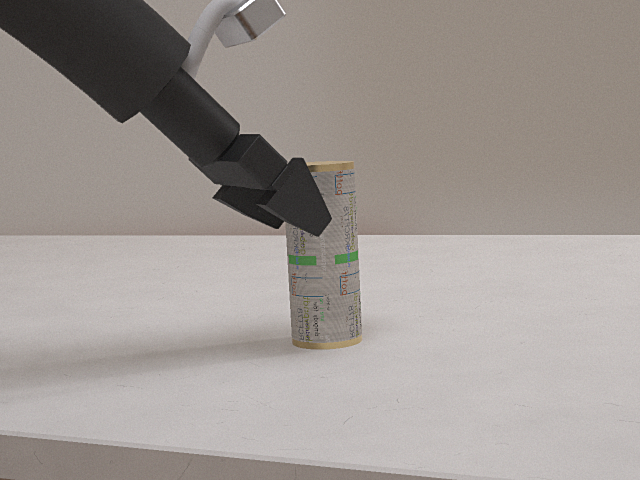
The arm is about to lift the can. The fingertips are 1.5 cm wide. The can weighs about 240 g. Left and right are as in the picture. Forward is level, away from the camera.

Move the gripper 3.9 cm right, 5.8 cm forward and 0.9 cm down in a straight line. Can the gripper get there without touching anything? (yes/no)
no
